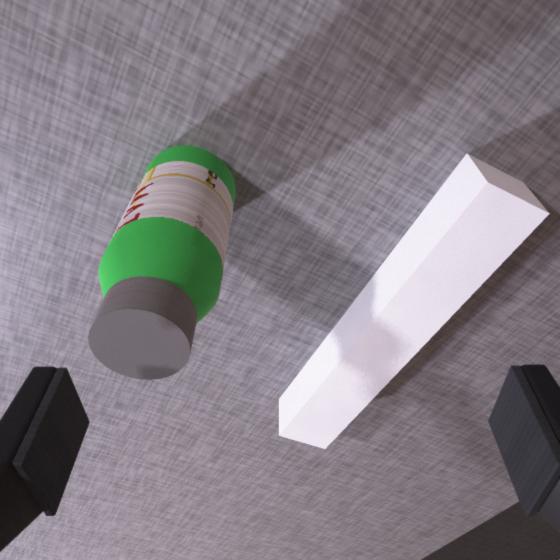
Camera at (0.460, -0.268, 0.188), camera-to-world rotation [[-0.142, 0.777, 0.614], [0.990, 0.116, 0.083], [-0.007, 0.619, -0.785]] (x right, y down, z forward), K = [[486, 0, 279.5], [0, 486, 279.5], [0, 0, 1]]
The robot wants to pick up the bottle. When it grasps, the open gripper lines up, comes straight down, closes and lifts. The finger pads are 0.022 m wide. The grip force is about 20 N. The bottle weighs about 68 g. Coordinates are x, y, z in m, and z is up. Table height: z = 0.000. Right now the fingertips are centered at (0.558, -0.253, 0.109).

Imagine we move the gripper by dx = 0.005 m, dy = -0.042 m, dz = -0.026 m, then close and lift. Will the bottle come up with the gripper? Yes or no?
Yes
